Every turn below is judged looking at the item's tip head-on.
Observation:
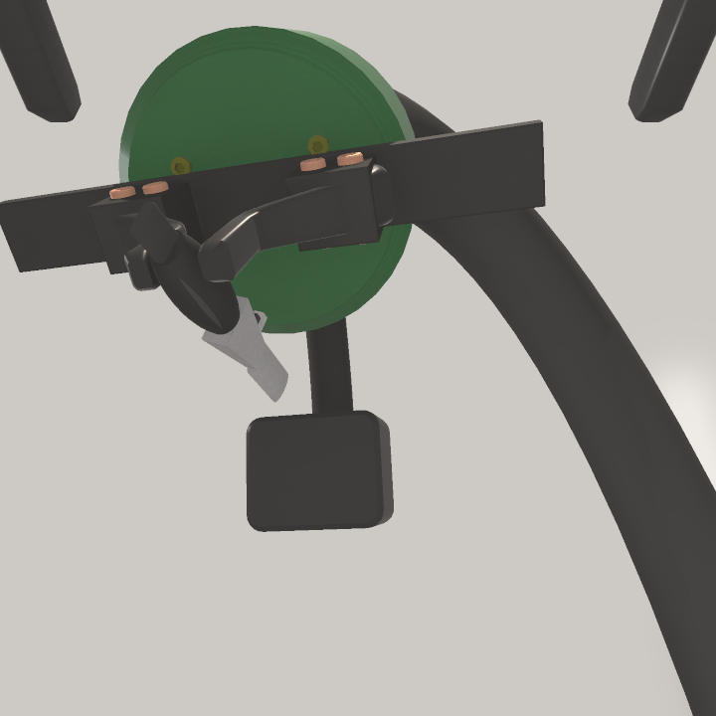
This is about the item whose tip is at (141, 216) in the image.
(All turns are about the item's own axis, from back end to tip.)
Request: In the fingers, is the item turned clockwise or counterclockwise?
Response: Clockwise
